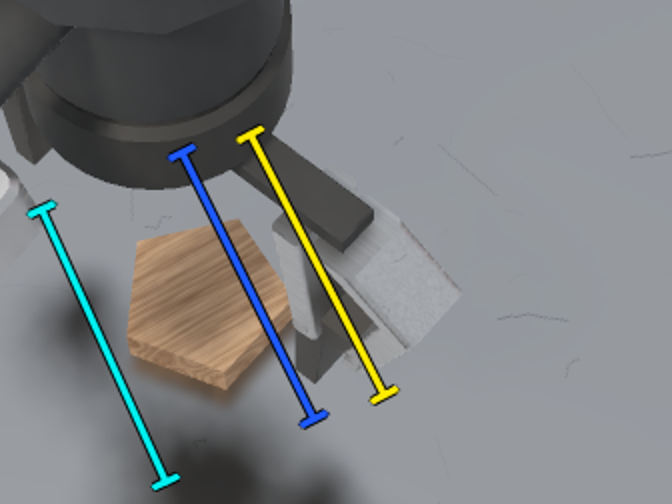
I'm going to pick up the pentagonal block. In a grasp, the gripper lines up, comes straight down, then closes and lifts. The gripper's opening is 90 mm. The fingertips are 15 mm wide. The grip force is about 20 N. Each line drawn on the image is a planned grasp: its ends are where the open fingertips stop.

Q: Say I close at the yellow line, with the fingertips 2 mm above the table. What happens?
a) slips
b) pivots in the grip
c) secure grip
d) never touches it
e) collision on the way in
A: d
